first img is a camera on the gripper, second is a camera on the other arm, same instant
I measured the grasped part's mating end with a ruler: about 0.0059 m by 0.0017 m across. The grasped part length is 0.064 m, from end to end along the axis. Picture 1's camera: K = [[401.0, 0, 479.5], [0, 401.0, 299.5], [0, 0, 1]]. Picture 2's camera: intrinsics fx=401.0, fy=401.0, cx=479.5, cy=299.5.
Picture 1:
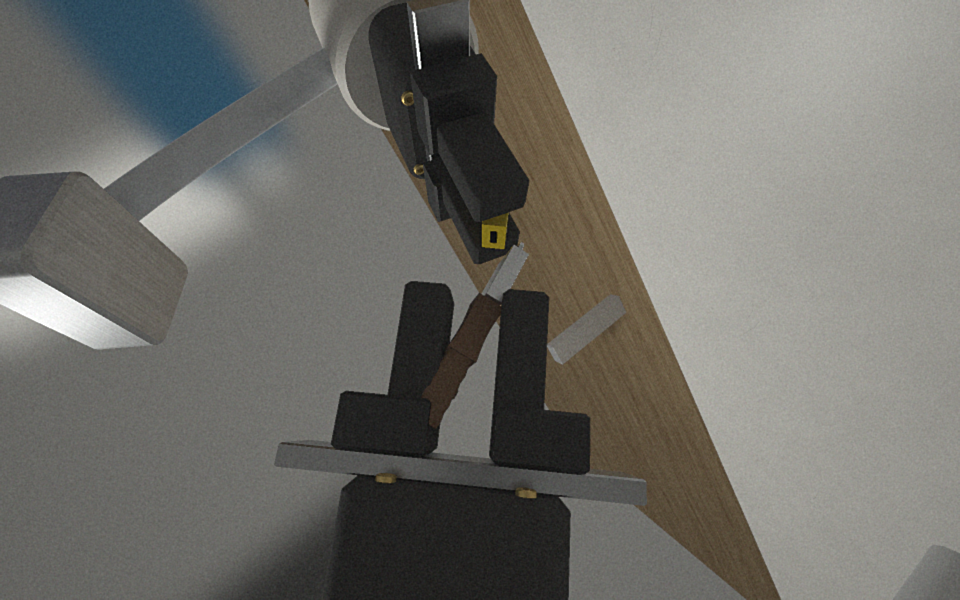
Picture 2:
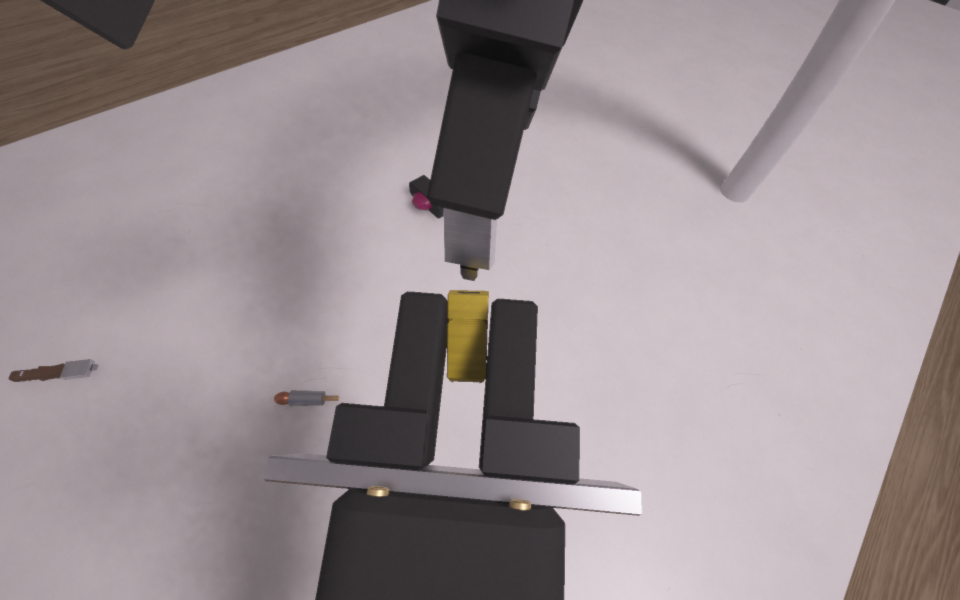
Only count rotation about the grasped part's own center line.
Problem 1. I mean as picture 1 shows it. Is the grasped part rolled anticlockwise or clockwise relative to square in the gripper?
Clockwise
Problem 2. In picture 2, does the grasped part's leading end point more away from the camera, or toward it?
Away
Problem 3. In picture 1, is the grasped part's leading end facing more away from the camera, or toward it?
Away
